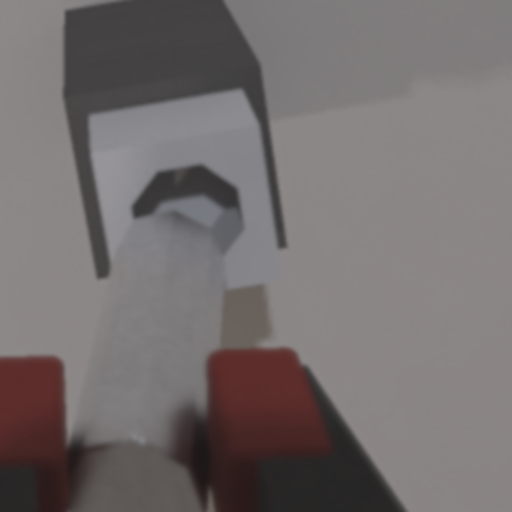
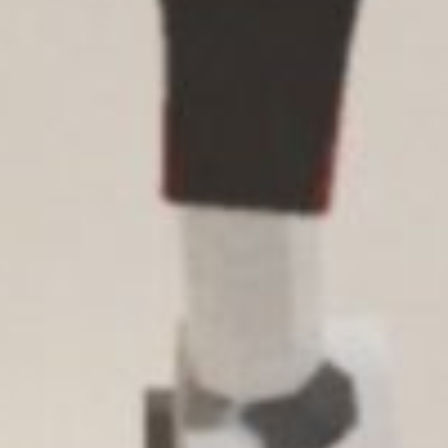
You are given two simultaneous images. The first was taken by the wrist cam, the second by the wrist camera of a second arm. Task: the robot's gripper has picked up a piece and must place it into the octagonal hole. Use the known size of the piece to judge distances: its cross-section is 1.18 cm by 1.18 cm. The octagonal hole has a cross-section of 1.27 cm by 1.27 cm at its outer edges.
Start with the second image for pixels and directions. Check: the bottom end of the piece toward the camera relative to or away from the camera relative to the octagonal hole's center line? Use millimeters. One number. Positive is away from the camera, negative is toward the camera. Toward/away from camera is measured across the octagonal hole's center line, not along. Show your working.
The second image: tip at (255, 357), octagonal hole at (288, 402)
The first image: tip at (170, 257), octagonal hole at (187, 217)
Let g be the gap along the axis, d the offset away from the second image's camera, and s the offset to the right in the second image
s ≈ -3.5 mm
In the second image it looks 3.7 mm out along the axis: 0.6 g + 0.8 d + 0.01 s = 3.7
In the first image it looks -3.1 mm across the axis (right is positive): -0.97 d + 0.23 s = -3.1
Solving: g = 3.1 mm, d = 2.4 mm
Answer: 2.4

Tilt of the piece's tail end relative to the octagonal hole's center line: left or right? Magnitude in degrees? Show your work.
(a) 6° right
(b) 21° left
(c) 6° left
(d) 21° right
Tip at (255, 357)
10 mm back along its center line: (250, 274)
If it were straight, that would be at (261, 288)
The difference has a component of 12.9 px left
At about 11.29 px/mm, that's 12.9 / 11.29 = 1.1 mm
Its tail end leans asin(1.1 / 10) = 6° that way, so its tip points right
Answer: c

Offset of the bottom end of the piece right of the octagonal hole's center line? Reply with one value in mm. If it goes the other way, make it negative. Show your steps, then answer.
Tip at (255, 357), octagonal hole at (288, 402)
Gap along the axis ≈ 3.1 mm
Pushed straight in, it lands at (253, 378)
Its miss has a component of 37.6 px left
Scale that way ≈ 10.75 px/mm
Offset = 37.6 / 10.75 = 3.5 mm
Answer: -3.5

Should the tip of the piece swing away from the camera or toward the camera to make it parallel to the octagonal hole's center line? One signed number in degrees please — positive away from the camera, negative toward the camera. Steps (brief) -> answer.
Tip at (255, 357)
10 mm back along its center line: (250, 274)
If it were straight, that would be at (261, 288)
The difference has a component of 14.1 px away from the camera
At about 8.67 px/mm, that's 14.1 / 8.67 = 1.6 mm
Its tail end leans asin(1.6 / 10) = 9° that way, so its tip points toward the camera
Answer: 9

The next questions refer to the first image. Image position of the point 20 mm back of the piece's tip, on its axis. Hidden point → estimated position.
(153, 362)

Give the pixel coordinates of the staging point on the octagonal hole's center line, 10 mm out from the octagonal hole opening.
(196, 253)

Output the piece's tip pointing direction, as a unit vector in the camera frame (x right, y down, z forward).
[0.15, -0.33, 0.93]

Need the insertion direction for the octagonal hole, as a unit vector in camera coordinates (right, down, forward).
[-0.01, -0.22, 0.98]

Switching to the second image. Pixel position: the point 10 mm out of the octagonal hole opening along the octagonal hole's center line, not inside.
(296, 335)

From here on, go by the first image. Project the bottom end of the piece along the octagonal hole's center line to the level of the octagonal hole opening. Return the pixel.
(167, 245)

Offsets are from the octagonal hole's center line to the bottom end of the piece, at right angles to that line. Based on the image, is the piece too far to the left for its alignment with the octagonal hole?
Yes

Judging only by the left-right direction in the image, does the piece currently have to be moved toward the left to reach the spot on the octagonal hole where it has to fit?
No
